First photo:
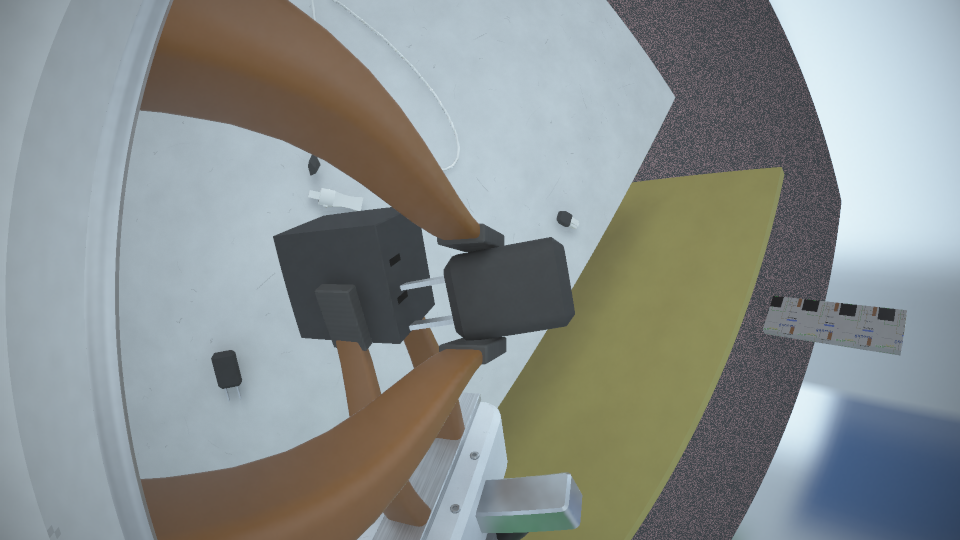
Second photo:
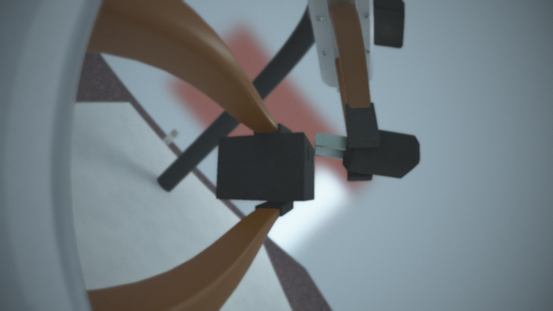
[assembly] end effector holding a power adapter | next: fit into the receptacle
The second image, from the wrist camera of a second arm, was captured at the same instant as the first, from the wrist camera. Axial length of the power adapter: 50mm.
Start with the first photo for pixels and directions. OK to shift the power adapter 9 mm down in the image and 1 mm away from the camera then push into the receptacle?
No. That move goes the wrong way. Swing the power adapter's rear end 8° down in the image and 7° towards the camera, pivoting on its tip. Turn it 11° counterclockwise, as seen from its rear end. Shift the power adapter 9 mm up in the image and 1 mm away from the camera. Then slide it straight in.

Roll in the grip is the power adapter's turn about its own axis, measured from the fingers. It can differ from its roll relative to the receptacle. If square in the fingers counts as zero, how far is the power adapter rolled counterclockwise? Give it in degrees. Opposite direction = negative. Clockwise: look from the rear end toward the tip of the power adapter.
11
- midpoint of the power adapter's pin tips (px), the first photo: [407, 306]
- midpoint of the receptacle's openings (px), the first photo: [398, 278]
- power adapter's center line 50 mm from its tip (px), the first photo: [567, 279]
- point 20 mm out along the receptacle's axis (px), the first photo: [457, 277]
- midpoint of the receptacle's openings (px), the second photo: [310, 155]
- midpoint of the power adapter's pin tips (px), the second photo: [314, 144]
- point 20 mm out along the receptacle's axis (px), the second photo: [348, 154]
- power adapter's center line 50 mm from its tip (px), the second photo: [411, 158]
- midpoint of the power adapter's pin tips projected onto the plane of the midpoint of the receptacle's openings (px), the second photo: [308, 144]
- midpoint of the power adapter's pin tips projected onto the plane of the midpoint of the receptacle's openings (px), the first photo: [397, 306]

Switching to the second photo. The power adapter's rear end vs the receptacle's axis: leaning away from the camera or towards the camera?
away

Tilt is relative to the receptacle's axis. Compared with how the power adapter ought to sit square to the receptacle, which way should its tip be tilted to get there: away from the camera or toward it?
Away from the camera
